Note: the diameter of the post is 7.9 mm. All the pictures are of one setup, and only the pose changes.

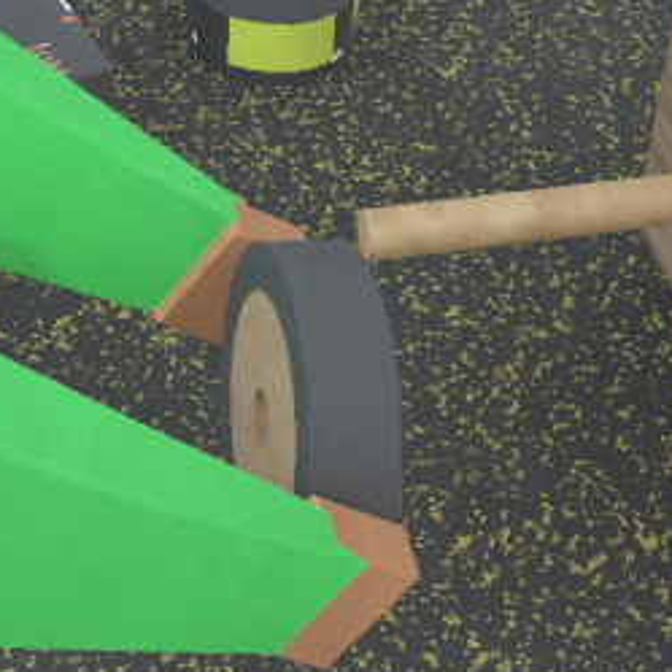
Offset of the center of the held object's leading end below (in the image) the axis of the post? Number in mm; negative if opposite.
+25

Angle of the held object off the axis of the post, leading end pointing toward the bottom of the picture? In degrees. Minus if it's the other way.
+5

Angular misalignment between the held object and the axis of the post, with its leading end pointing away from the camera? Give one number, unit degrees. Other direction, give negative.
+5

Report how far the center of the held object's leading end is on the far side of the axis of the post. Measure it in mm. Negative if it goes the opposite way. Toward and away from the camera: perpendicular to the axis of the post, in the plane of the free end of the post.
-17
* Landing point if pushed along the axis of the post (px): [413, 405]
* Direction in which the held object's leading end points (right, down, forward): [0.97, 0.00, 0.25]

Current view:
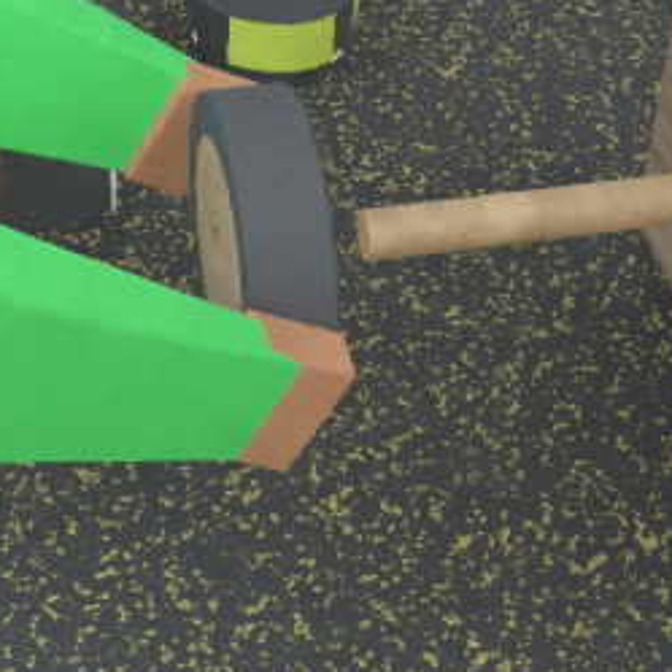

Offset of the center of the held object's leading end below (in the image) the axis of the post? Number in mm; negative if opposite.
0

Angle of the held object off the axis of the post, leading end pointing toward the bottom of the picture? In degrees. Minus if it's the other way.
0

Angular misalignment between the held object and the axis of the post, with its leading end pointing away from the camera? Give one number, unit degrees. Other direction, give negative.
0

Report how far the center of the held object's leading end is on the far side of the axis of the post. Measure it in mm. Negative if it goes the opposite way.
0
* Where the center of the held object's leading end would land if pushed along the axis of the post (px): [363, 235]
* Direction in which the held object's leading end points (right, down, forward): [0.98, -0.10, 0.18]

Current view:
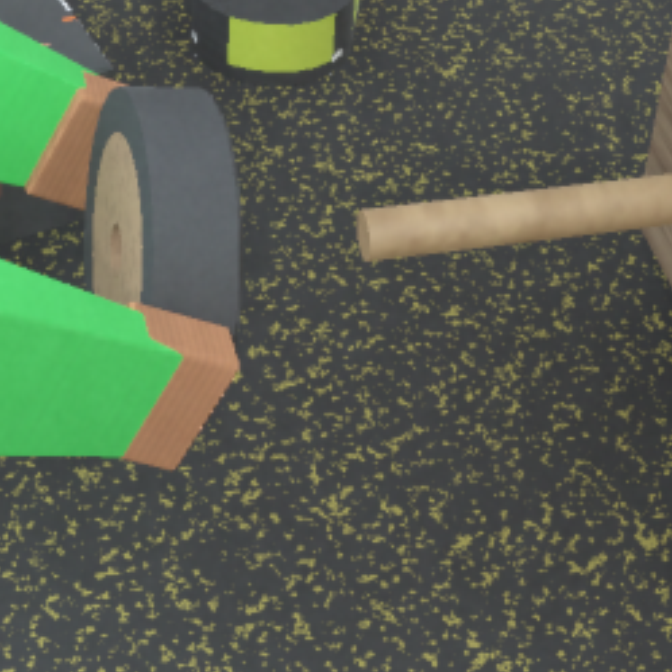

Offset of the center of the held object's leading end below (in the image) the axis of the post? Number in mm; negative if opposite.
-1

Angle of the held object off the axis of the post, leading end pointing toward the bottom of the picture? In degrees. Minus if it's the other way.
+6

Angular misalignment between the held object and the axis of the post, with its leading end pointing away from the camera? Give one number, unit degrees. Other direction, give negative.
+6

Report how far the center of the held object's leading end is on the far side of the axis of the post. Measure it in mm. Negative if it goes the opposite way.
+2
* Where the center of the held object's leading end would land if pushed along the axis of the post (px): [360, 231]
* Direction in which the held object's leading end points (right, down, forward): [0.96, 0.02, 0.27]

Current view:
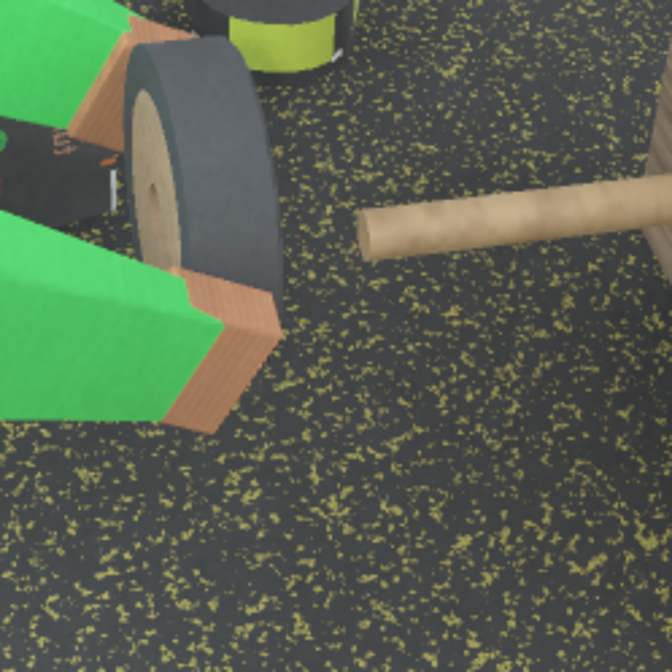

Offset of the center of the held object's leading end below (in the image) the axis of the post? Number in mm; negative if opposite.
-7

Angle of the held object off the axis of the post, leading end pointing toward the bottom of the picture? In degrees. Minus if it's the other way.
0

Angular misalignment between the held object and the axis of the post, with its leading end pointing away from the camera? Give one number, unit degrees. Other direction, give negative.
+2

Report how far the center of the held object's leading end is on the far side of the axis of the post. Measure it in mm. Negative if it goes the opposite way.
-7
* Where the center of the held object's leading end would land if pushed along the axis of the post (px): [367, 186]
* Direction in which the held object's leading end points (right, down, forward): [0.97, -0.10, 0.22]

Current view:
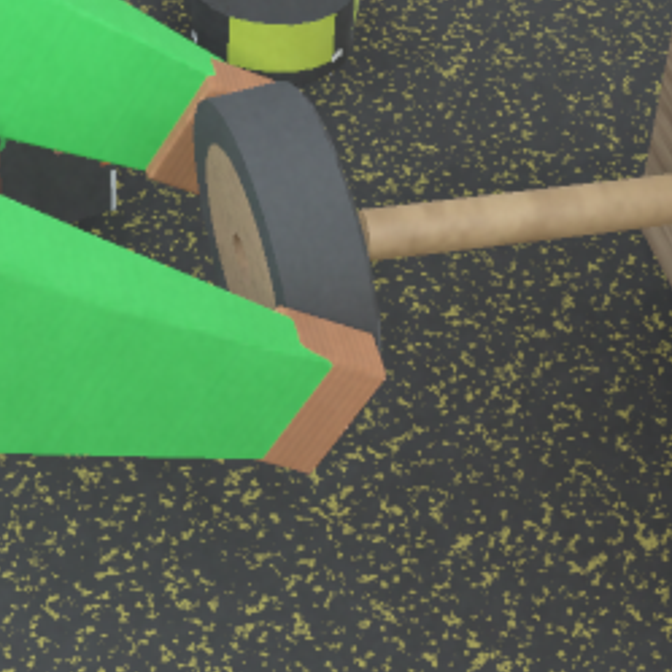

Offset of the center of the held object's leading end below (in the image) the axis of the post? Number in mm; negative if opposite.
0

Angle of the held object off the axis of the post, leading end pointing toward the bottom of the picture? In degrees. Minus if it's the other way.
-8

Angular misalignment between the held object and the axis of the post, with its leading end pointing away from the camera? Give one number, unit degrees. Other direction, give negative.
+1

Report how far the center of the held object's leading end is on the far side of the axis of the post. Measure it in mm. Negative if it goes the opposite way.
-4
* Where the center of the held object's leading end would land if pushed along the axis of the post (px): [368, 233]
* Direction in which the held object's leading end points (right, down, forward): [0.95, -0.23, 0.21]

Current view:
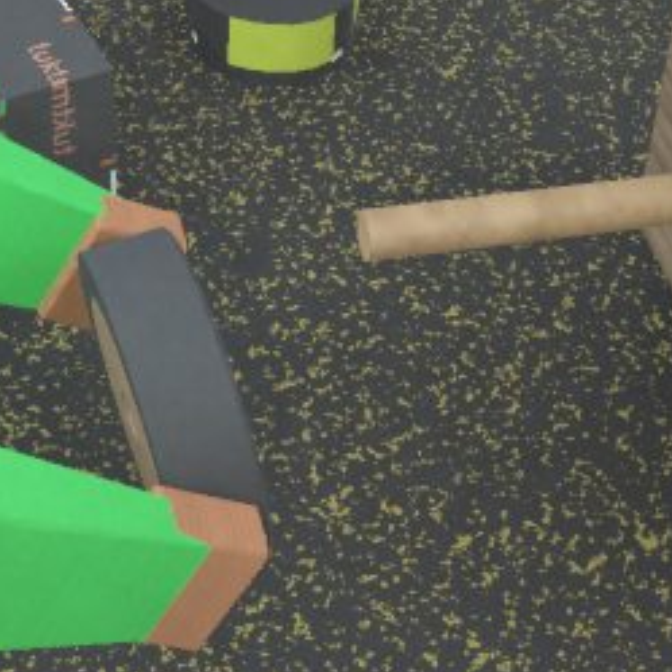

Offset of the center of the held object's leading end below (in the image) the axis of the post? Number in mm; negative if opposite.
+19

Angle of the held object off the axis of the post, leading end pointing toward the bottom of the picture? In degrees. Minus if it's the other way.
-11

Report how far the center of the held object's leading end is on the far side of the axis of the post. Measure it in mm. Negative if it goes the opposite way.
-10
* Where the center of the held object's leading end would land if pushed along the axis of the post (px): [396, 365]
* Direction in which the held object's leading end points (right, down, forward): [0.94, -0.29, 0.18]

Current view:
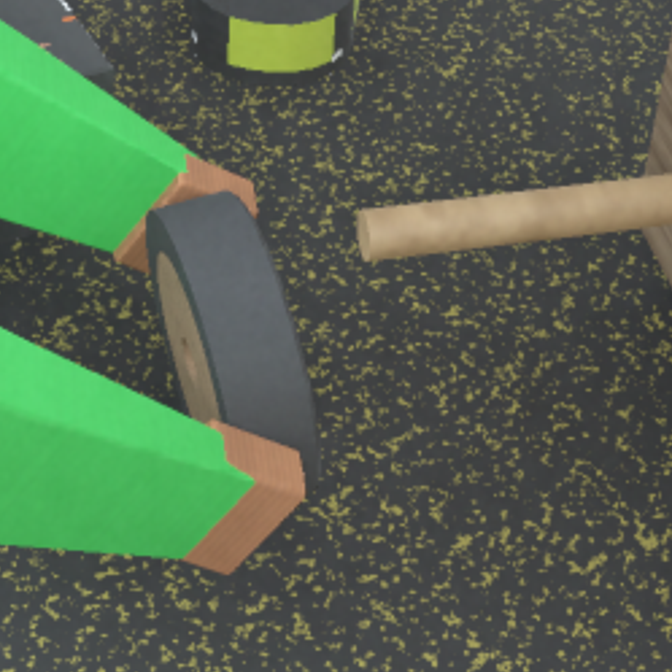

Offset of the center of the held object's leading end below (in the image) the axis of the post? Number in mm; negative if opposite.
+14

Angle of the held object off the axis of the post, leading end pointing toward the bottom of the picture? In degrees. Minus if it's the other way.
-8

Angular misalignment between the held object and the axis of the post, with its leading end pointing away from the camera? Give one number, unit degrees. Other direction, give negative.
0

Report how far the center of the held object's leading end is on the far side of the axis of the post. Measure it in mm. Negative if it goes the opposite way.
+13
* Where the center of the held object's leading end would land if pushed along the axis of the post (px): [356, 329]
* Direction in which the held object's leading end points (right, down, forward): [0.95, -0.24, 0.20]

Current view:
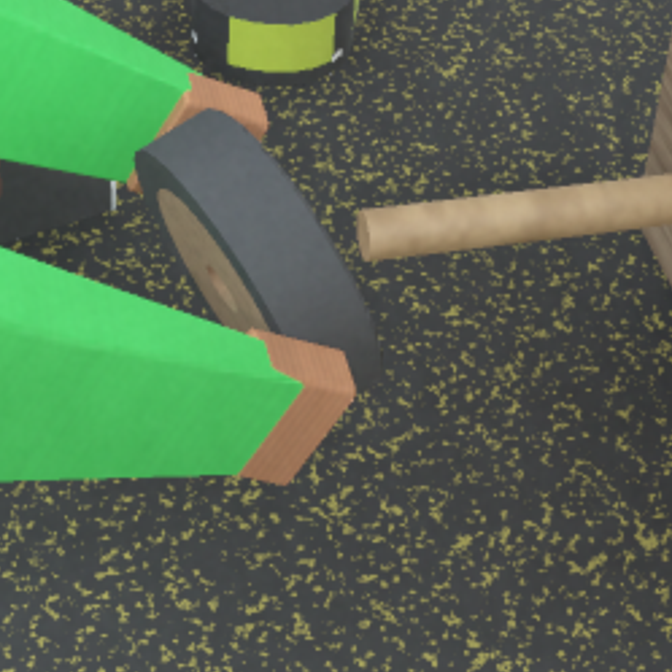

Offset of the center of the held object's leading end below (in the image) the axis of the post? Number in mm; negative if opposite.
0

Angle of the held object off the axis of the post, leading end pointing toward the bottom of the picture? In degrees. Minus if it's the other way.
-25

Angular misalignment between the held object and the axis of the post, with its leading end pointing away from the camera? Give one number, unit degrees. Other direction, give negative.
+2

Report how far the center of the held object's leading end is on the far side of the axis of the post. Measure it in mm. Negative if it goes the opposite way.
+4
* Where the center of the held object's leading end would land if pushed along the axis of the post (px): [357, 235]
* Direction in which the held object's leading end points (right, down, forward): [0.83, -0.50, 0.24]
